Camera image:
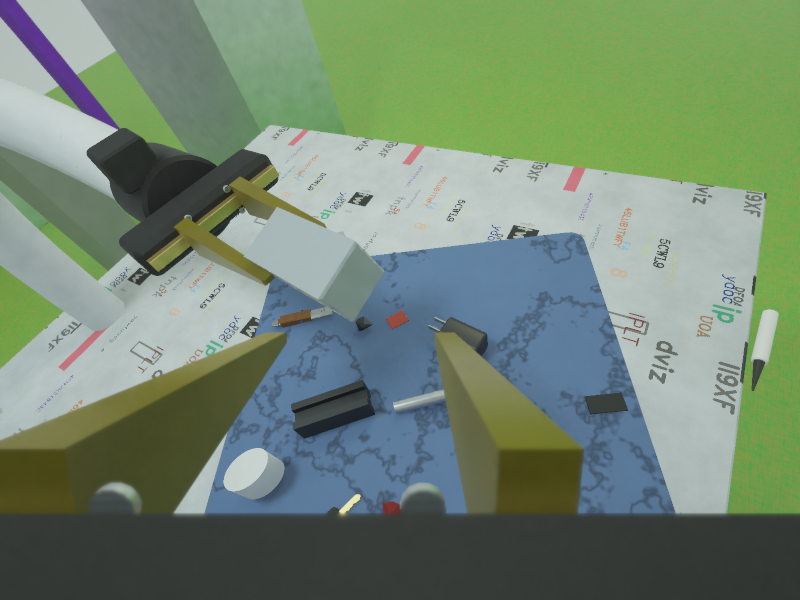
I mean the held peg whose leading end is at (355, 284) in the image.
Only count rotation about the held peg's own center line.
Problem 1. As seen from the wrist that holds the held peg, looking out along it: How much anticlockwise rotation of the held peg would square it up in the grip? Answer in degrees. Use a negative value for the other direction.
+17

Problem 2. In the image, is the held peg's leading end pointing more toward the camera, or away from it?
toward

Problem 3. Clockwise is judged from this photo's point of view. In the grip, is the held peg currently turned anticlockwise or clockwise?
anticlockwise
